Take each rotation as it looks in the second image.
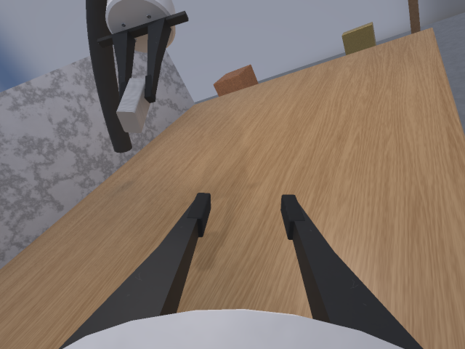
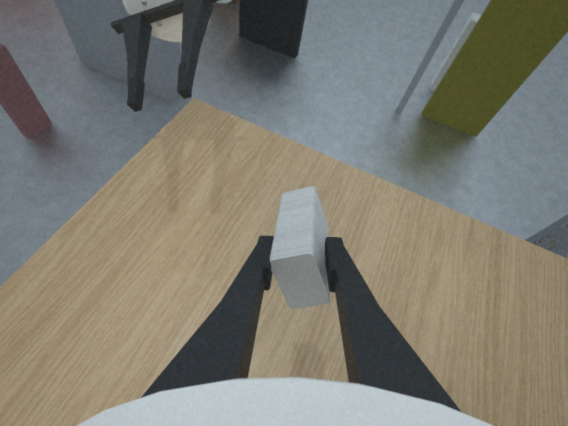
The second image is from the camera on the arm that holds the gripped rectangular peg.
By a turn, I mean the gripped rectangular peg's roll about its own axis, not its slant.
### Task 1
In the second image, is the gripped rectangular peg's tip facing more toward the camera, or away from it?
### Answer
away
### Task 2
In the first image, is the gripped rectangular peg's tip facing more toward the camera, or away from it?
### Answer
toward
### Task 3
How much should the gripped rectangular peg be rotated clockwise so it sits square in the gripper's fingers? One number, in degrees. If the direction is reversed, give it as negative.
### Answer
18
